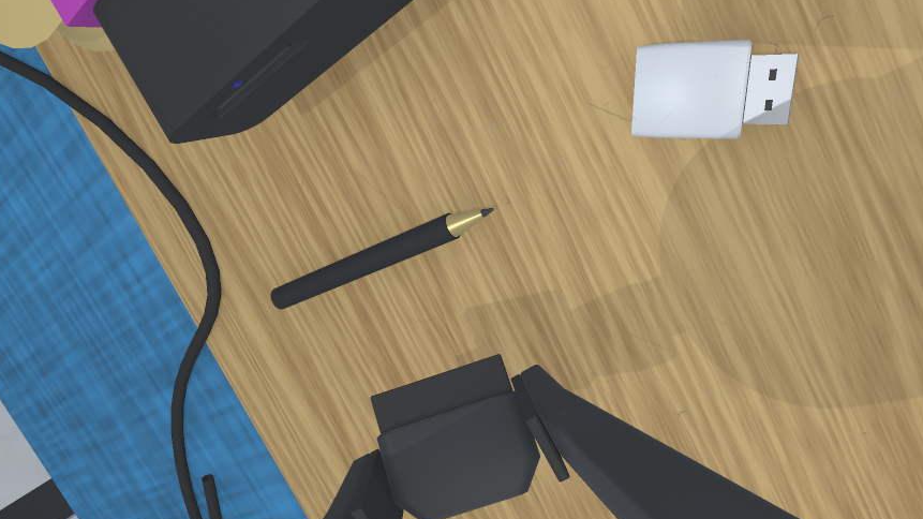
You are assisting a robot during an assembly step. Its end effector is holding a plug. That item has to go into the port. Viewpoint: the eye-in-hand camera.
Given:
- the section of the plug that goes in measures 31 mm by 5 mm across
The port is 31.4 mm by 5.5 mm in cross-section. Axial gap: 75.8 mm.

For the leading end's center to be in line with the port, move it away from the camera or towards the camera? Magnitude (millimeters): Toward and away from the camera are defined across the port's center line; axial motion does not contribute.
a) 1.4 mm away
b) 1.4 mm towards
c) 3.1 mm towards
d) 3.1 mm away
a

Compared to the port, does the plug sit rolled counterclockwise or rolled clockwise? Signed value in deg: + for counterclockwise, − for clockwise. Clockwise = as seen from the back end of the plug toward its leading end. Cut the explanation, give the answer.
-27

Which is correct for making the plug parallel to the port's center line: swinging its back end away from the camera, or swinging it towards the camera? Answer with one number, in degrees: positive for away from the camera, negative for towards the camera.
+18

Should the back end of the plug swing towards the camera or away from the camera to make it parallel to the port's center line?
away
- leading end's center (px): (435, 375)
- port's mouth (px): (254, 82)
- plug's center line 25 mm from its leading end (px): (469, 485)
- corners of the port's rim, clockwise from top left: (203, 120), (293, 40), (310, 40), (221, 117)
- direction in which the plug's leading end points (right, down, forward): [-0.30, -0.93, 0.22]
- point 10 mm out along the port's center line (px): (278, 123)
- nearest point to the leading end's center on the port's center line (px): (424, 380)
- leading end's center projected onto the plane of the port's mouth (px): (265, 74)
